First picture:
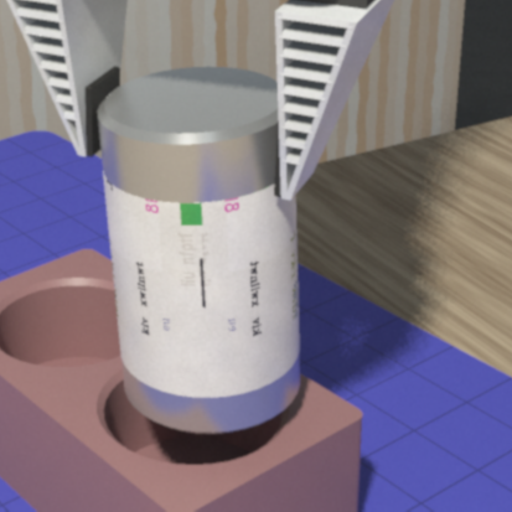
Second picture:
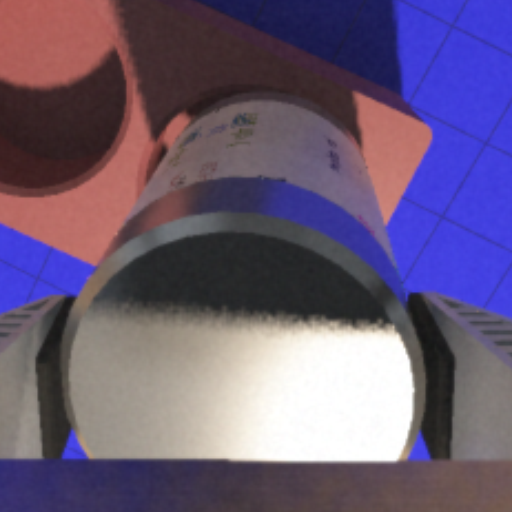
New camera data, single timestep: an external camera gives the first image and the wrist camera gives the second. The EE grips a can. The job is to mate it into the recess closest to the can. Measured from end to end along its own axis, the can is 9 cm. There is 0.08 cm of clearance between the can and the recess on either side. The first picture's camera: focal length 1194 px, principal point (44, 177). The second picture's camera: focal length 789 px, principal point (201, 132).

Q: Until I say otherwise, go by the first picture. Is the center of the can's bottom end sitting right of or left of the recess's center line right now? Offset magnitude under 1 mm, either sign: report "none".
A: Right
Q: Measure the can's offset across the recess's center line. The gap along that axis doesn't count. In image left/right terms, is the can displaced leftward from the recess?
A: No
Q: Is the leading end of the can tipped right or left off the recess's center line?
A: Right
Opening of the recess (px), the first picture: (191, 403)
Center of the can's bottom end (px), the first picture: (211, 384)
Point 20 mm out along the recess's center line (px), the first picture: (190, 346)
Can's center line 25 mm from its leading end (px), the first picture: (206, 310)
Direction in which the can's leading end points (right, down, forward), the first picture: [0.11, 0.90, 0.42]
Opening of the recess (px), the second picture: (245, 192)
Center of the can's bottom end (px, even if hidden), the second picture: (265, 191)
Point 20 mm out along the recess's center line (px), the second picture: (242, 217)
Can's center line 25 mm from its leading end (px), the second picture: (260, 226)
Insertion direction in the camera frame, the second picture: [0.09, -0.21, 0.97]
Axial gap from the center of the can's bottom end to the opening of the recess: 7.0 mm
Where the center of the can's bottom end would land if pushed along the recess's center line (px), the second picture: (265, 183)
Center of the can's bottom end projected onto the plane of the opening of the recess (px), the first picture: (211, 403)
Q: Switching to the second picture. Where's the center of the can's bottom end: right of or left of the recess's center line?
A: Right
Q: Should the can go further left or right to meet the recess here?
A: left
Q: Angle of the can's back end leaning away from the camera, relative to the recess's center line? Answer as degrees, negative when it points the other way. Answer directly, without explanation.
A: +1
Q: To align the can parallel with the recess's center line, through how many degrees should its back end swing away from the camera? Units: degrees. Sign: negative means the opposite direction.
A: -1
